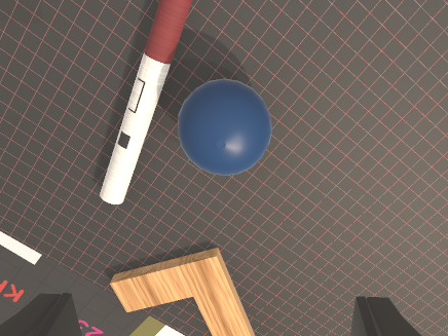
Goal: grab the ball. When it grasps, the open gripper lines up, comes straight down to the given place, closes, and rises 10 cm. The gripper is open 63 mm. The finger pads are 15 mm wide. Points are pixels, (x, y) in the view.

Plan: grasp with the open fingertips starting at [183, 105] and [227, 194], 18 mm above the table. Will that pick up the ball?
No.
